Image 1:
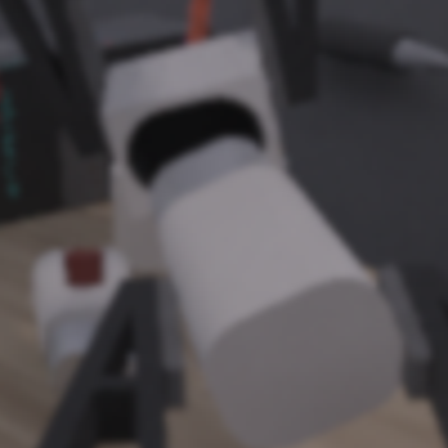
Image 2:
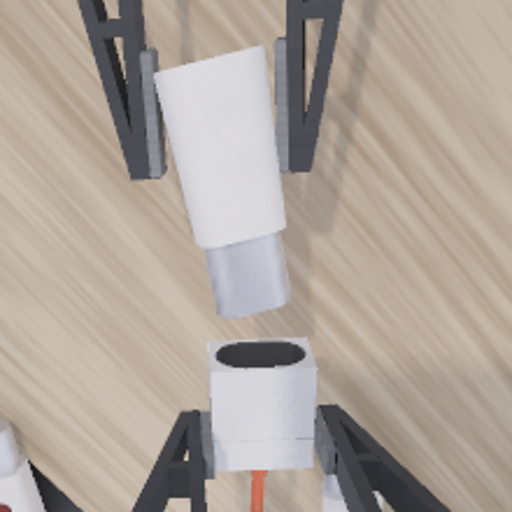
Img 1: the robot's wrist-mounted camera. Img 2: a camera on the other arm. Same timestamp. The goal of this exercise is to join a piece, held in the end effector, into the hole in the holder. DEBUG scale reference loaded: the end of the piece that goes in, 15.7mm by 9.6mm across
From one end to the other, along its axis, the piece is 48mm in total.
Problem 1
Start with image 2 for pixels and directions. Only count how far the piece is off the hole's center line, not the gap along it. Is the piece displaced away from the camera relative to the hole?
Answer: Yes
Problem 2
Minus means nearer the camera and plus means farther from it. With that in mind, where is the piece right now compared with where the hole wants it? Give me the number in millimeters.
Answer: +1.9 mm
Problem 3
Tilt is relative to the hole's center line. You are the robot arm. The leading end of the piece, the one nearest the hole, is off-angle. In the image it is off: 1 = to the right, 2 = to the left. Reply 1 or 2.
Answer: 1
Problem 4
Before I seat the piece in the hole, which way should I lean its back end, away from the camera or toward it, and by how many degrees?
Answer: Toward the camera, by 7 degrees.
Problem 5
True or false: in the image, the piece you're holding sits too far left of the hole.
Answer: True
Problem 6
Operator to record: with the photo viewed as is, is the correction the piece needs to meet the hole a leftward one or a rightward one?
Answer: Rightward
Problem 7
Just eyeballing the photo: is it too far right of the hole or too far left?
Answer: It's too far left.
